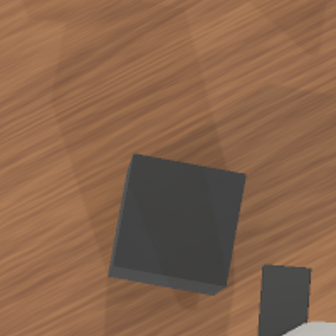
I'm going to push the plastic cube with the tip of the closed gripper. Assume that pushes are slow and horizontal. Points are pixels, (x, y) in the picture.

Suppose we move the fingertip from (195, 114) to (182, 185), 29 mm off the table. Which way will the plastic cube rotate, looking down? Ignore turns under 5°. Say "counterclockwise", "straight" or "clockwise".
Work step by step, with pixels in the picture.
In the picture, it goes mostly down.
The center of mass is at (174, 226).
The push's line passes through the center of mass.
Pushing down, through the center of mass, slides it with almost no turn.
Answer: straight
